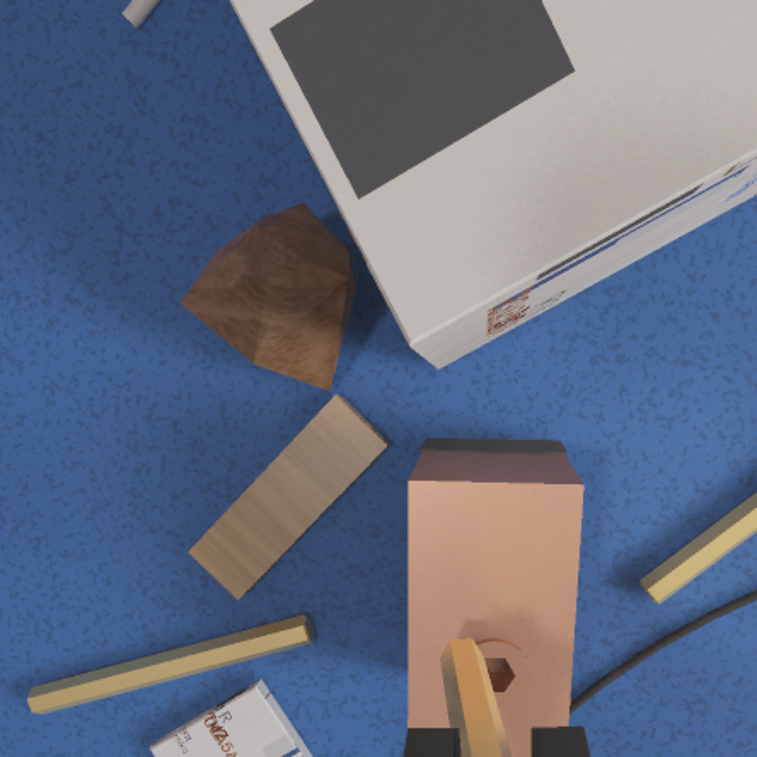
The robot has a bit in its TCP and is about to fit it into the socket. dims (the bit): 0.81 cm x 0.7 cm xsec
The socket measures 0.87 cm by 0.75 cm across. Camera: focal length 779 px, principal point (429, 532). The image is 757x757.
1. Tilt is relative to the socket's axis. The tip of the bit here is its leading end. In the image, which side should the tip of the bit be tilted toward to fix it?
Right

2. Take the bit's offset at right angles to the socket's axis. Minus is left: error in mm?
-6.4 mm

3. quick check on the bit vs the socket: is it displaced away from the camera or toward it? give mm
toward the camera, 8.9 mm
